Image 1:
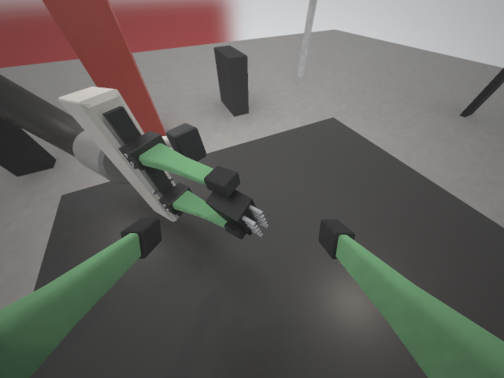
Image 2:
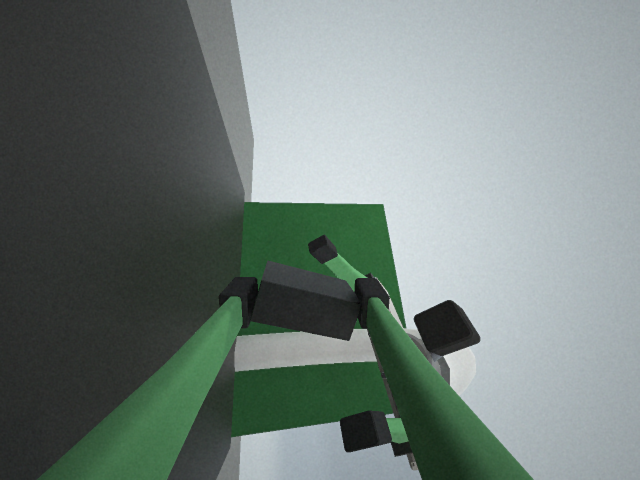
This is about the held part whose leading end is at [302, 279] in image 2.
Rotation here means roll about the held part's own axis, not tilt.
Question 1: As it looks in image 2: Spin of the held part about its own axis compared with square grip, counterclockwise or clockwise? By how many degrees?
16° clockwise
